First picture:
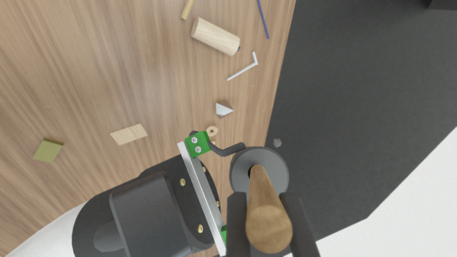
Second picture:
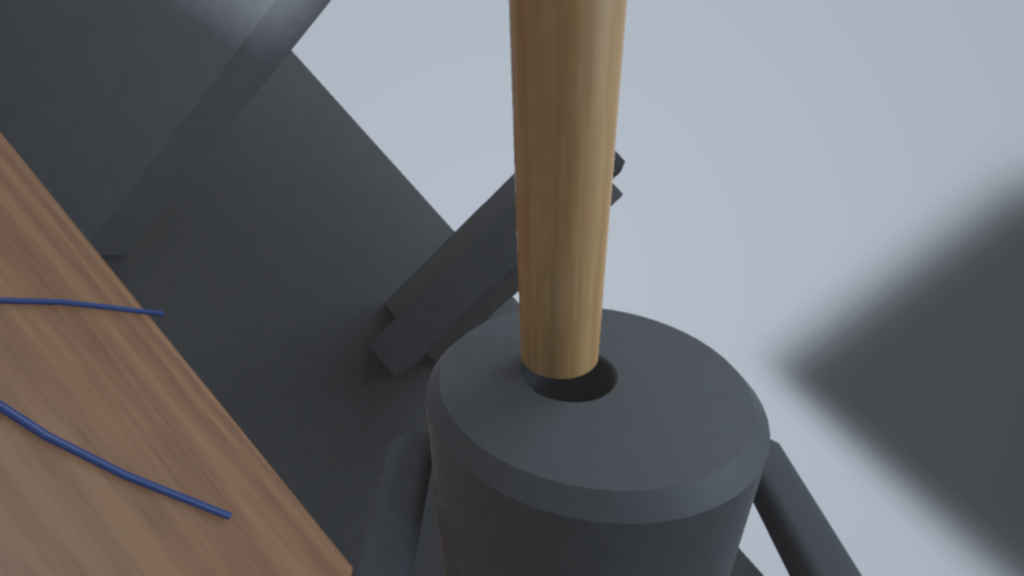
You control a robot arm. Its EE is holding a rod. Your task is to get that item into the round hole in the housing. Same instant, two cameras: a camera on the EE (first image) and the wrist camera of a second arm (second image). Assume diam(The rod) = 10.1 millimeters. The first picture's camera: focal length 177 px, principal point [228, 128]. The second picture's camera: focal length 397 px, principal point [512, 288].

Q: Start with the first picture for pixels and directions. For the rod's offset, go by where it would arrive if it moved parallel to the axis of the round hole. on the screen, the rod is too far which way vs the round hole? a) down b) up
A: b

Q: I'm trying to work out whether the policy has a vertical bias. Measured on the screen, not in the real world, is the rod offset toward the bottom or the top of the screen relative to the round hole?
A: Top

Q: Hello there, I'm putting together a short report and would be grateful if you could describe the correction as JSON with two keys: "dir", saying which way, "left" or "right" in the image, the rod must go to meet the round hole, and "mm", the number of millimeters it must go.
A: {"dir": "left", "mm": 0.6}

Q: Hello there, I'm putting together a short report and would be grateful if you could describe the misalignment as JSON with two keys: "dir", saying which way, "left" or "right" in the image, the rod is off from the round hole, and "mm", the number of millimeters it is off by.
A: {"dir": "right", "mm": 0.6}

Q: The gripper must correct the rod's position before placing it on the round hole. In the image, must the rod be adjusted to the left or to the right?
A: To the left

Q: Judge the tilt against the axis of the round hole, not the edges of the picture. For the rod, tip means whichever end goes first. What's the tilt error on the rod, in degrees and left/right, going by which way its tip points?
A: 6.7° right

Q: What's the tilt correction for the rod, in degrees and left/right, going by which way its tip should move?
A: 6.7° left

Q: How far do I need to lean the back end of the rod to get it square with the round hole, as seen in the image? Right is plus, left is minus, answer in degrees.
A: 6.7°
